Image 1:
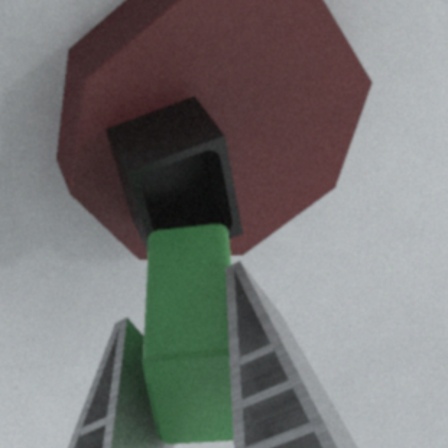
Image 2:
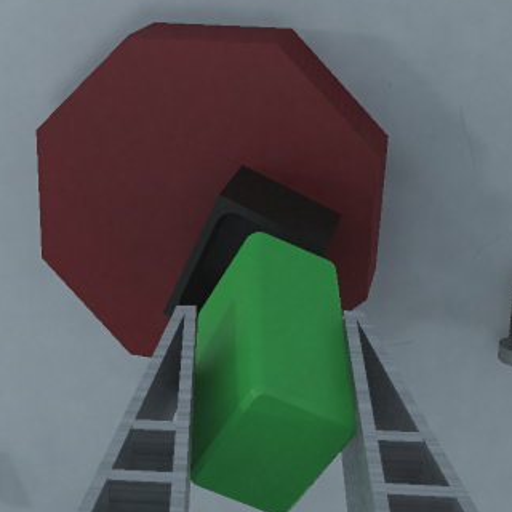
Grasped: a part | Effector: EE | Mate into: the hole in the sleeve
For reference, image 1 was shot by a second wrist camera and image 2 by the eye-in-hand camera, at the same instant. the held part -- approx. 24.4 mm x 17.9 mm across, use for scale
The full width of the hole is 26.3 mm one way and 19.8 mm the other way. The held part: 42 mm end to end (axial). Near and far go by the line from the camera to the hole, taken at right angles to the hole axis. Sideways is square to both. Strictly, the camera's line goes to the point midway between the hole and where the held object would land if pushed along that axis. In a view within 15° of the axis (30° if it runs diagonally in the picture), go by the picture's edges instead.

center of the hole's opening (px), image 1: [188, 204]
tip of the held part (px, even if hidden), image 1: [192, 268]
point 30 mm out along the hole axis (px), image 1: [234, 282]
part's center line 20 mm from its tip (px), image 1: [194, 324]
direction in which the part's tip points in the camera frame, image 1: [0.10, -0.57, 0.81]
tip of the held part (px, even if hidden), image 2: [264, 291]
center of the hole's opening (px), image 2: [241, 282]
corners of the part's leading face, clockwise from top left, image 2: [255, 231], [333, 264], [273, 347], [200, 317]
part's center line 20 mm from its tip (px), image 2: [267, 361]
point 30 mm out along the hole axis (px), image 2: [203, 347]
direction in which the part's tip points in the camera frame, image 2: [0.10, -0.57, 0.81]
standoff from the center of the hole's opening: 14 mm
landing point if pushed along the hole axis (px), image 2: [278, 264]
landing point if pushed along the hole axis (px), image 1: [174, 234]
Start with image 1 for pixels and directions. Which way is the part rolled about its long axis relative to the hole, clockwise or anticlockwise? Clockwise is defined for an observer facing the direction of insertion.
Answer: clockwise
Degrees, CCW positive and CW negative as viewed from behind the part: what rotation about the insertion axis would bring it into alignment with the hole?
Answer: 4°
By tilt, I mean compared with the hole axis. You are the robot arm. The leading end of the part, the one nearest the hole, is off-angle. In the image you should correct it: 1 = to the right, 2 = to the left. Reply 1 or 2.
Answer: 2
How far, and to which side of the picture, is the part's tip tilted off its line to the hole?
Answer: 15° to the right
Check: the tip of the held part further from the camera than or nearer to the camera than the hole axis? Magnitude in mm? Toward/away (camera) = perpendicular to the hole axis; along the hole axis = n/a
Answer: 6 mm further
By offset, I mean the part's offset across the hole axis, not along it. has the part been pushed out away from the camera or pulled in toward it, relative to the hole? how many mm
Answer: pushed out away from the camera, 6 mm
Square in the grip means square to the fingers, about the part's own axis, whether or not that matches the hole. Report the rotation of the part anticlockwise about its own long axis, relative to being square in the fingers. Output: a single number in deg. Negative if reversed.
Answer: -26
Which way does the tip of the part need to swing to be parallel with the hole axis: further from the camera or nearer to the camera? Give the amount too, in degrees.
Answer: 10° nearer
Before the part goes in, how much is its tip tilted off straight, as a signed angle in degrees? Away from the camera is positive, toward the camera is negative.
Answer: +10°
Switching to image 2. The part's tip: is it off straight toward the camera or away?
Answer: Toward, by 7°.
